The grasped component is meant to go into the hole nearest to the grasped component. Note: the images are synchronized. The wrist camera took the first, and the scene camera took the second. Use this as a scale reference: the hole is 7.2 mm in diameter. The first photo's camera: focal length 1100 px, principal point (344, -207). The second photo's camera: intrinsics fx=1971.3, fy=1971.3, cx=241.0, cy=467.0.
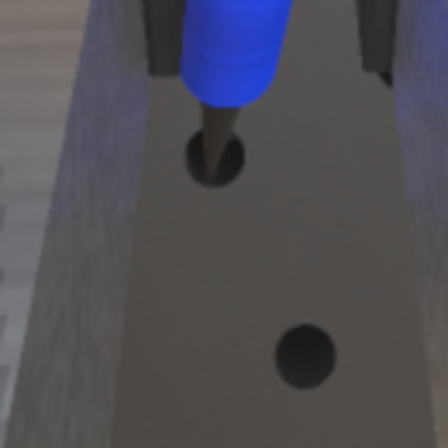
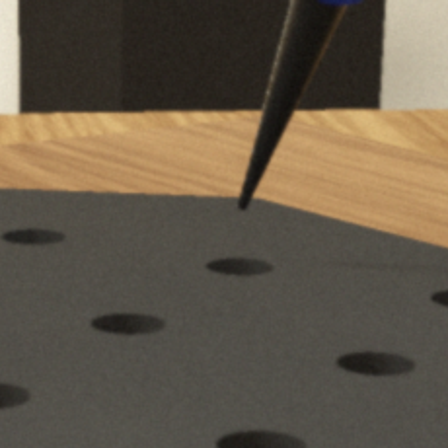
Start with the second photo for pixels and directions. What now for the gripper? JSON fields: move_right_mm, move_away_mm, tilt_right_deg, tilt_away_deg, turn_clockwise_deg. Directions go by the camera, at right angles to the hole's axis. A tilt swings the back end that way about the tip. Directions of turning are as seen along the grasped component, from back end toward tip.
{"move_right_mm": 0.0, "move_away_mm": -0.1, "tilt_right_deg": -15, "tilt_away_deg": 27, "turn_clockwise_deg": 0}
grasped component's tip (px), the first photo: (210, 168)
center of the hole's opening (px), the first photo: (214, 156)
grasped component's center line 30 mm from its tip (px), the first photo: (228, 57)
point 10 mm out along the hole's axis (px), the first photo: (210, 175)
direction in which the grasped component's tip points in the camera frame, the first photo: [-0.15, 0.60, 0.78]
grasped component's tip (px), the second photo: (242, 206)
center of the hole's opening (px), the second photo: (239, 266)
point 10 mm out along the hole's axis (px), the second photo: (242, 172)
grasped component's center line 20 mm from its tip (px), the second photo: (299, 54)
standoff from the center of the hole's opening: 0.0064 m
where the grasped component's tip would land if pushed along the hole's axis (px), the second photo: (240, 266)
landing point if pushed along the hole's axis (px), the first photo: (213, 157)
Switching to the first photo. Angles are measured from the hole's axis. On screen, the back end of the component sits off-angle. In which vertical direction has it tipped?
Up
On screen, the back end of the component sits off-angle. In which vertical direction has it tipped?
Up
